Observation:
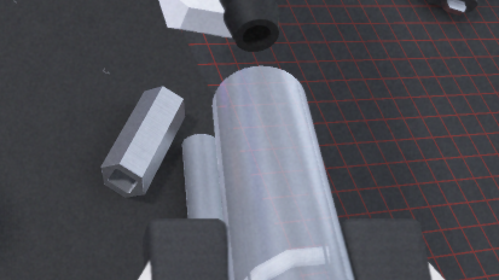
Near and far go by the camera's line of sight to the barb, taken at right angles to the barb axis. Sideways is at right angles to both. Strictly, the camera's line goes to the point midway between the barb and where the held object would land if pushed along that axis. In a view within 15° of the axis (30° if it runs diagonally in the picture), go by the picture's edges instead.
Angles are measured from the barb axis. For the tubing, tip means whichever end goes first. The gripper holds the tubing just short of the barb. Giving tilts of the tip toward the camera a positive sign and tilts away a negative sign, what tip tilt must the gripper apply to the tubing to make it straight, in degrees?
+13°
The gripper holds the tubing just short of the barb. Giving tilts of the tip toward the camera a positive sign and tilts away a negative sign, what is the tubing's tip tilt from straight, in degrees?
-13°
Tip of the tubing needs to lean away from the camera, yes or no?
No
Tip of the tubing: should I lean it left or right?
Left.
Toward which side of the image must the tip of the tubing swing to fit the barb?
Left
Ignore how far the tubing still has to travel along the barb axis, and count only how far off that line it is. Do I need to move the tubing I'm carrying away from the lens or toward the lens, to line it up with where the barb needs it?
I need to move it toward the lens.
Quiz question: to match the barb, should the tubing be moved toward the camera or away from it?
Toward it
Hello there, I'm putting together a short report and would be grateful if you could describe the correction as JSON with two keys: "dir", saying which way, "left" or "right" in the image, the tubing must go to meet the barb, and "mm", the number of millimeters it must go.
{"dir": "right", "mm": 2.5}
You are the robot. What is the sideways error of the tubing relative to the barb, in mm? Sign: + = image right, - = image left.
-2.5 mm
